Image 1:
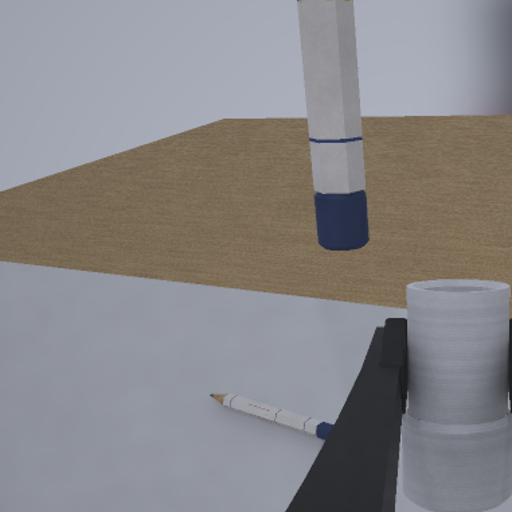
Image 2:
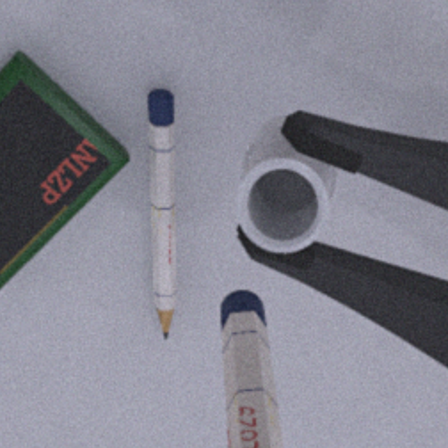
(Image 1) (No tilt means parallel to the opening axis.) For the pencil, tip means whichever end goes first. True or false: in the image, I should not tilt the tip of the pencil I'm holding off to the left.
False

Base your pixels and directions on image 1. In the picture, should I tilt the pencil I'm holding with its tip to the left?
Yes

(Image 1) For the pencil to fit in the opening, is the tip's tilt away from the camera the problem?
Yes

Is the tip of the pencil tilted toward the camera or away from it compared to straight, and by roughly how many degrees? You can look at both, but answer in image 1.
Away from the camera, 9°

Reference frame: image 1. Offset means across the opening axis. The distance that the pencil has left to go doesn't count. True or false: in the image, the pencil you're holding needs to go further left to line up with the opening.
False

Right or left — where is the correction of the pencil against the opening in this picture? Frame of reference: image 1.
Right
